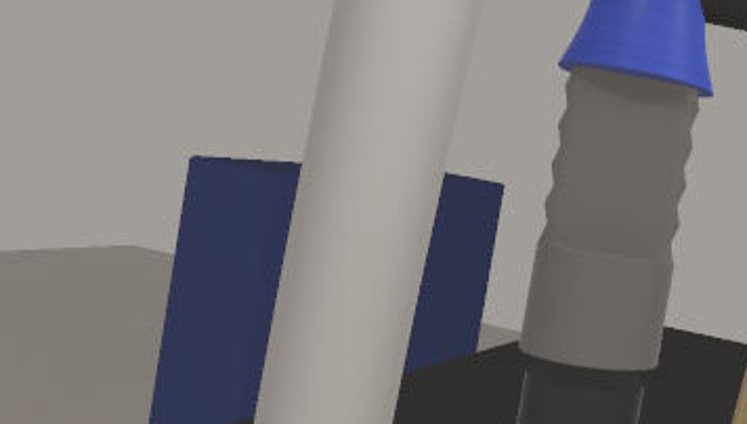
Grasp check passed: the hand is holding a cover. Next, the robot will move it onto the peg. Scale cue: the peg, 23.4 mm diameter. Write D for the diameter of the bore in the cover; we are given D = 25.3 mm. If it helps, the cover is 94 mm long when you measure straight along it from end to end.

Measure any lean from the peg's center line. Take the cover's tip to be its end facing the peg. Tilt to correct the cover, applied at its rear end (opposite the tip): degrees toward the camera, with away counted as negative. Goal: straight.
3.6°
